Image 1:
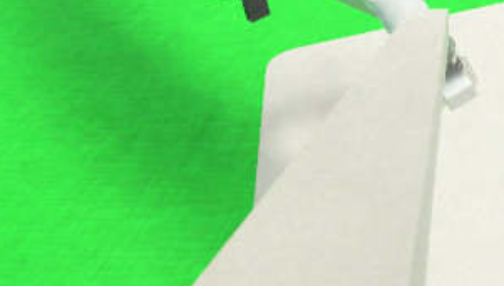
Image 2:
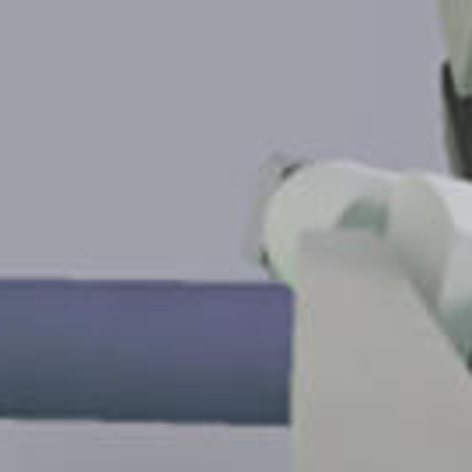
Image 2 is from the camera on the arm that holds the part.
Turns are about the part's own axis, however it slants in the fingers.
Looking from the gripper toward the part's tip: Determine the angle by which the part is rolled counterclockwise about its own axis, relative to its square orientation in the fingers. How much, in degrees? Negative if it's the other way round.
-14

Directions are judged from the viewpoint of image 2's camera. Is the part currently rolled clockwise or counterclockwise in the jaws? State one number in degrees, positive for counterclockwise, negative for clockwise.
-14

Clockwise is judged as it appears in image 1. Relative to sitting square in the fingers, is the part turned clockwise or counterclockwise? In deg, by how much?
counterclockwise, 14 degrees
